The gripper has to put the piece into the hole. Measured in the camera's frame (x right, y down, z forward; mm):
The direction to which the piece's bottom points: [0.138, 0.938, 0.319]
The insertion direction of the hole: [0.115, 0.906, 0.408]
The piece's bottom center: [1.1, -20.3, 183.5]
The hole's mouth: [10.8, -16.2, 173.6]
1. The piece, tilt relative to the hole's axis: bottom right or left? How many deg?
Right, 1°
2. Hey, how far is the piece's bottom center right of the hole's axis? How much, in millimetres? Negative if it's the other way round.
-9.7
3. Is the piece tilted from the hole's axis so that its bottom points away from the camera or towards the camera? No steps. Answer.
Towards
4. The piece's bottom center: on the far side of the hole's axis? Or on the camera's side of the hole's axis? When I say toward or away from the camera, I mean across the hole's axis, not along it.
Far side
